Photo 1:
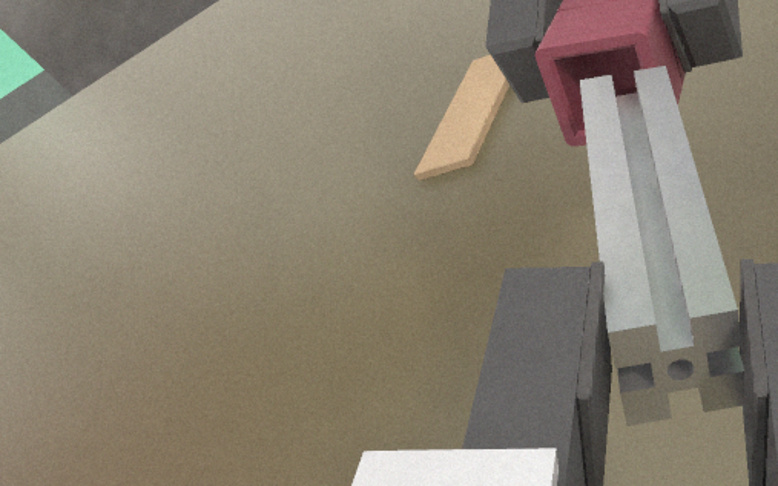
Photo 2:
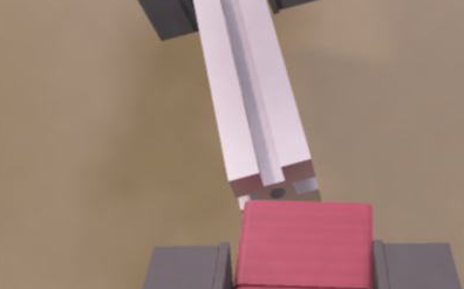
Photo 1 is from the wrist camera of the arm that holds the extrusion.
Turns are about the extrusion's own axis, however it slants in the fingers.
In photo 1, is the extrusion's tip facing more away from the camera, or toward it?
away
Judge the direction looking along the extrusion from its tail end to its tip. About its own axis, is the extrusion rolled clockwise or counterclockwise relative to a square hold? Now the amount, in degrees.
counterclockwise, 6 deg
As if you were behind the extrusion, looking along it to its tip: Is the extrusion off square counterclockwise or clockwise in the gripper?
counterclockwise
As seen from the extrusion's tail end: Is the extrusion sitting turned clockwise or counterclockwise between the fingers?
counterclockwise
